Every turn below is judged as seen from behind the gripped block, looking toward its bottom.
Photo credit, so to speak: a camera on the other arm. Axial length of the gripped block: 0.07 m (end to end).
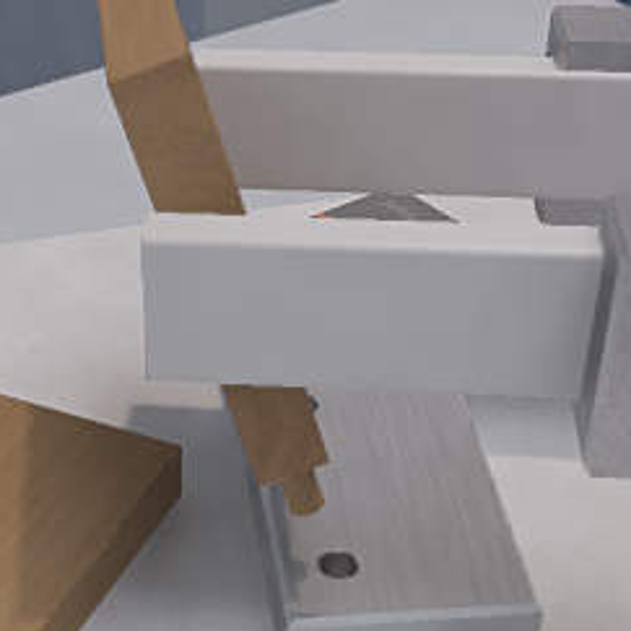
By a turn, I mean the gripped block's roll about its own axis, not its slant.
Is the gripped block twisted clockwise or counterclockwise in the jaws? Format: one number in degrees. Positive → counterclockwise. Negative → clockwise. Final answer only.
11
